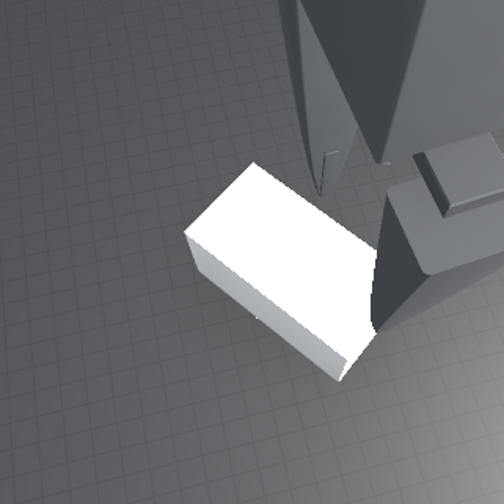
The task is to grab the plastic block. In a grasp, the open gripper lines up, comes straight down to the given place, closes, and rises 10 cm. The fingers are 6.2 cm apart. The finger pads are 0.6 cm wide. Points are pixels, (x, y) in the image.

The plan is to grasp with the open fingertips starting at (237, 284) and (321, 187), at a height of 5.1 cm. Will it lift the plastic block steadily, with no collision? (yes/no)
no
